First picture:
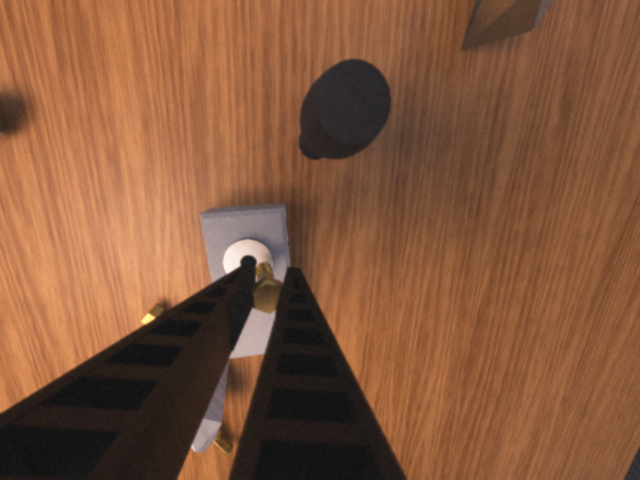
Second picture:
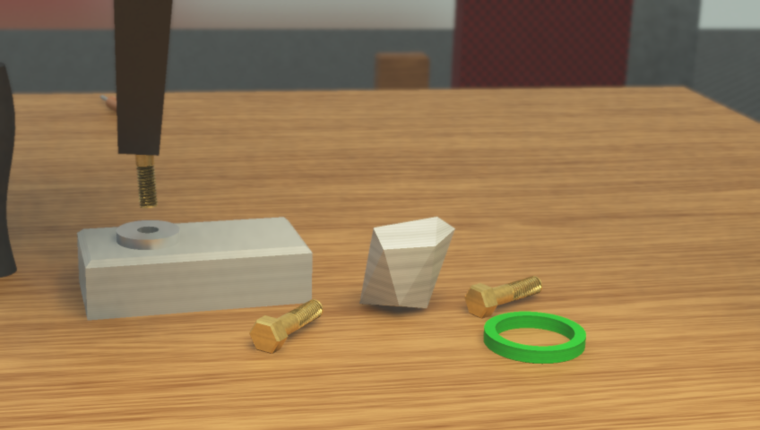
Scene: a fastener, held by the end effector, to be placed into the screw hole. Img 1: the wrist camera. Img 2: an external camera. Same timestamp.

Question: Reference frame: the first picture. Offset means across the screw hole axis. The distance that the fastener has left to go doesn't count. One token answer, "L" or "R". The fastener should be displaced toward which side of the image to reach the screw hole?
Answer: L
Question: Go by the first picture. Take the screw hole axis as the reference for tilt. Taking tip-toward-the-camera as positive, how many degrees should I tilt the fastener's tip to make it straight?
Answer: 5 degrees
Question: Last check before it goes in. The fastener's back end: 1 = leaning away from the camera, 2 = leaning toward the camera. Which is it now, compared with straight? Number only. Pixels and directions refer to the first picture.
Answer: 2
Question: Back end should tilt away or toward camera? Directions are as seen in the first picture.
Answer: away
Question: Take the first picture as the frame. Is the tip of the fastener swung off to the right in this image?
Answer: No.
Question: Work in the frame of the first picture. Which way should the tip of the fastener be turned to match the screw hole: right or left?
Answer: Right
